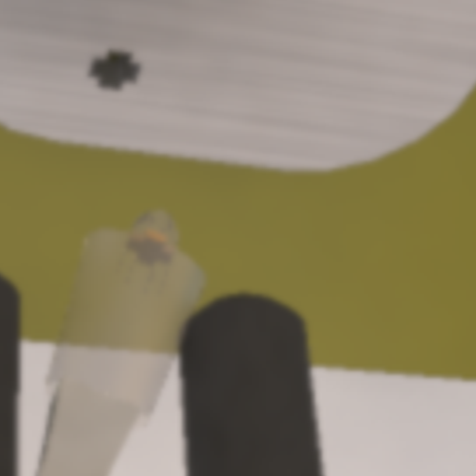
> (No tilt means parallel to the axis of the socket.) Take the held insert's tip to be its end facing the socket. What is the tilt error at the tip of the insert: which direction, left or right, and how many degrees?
Right, 21°
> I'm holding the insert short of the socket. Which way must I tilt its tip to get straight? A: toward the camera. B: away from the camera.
B
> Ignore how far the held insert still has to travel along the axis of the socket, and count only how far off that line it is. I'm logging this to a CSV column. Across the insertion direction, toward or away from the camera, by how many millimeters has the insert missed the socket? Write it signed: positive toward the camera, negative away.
-7.1
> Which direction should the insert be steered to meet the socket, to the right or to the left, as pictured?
It should be steered to the left.
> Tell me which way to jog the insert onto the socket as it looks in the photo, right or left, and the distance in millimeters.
Left, 2.5 millimeters
